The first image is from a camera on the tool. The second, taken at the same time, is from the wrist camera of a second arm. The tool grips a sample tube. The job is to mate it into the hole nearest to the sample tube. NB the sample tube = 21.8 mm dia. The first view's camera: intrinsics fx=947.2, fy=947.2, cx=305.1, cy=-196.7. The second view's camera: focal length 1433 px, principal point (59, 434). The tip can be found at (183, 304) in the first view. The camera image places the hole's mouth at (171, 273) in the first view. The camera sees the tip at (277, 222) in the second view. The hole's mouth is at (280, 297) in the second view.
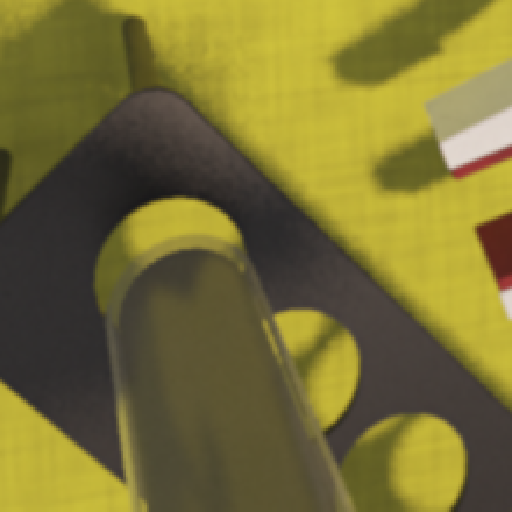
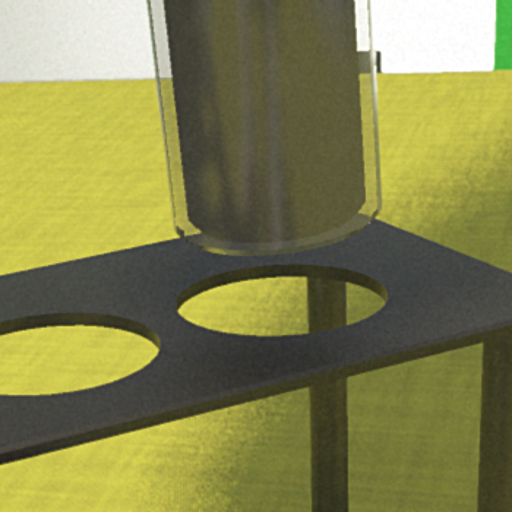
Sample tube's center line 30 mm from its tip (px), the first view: (226, 463)
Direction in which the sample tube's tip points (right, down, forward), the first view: [-0.28, -0.08, 0.96]
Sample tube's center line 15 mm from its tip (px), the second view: (265, 80)
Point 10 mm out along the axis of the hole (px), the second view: (277, 207)
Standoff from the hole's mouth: 9 mm
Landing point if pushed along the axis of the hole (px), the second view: (279, 300)
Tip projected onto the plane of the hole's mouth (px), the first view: (177, 272)

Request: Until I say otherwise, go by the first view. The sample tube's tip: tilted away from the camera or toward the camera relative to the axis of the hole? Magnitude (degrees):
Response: Toward, 2.7°

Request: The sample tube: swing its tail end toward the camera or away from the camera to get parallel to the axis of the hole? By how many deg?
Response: Toward, 2.7°

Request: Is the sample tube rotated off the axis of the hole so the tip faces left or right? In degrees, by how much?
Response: Left, 2.6°
